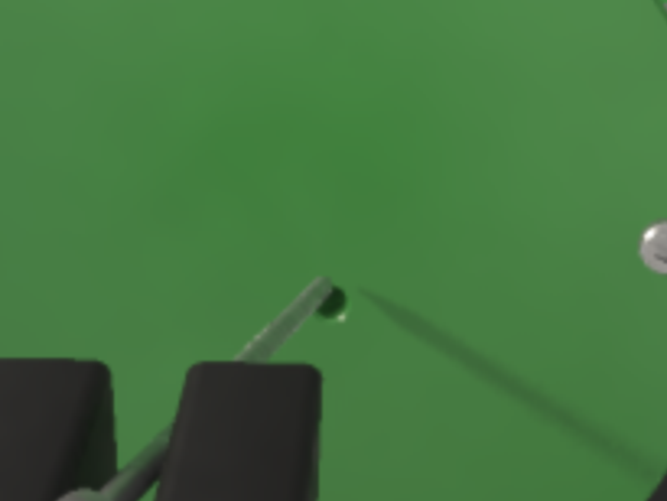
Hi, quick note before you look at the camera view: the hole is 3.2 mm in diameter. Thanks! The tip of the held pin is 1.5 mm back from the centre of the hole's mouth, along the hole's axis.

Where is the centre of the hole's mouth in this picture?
x=330, y=304

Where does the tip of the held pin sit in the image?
x=330, y=278

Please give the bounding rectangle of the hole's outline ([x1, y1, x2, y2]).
[314, 288, 347, 320]

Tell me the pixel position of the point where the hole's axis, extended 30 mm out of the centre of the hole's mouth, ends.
x=304, y=493

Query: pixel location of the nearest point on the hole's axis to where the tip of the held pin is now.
x=329, y=311

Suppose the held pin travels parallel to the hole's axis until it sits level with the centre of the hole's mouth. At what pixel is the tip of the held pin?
x=331, y=271

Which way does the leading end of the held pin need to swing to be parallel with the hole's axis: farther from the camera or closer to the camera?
closer

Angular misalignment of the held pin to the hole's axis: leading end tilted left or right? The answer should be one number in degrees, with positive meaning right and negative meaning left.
12.8

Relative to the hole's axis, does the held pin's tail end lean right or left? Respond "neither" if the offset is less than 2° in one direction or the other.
left

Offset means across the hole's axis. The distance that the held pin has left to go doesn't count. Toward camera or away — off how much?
3.3 mm toward the camera.

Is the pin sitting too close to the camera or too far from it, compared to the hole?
Too close
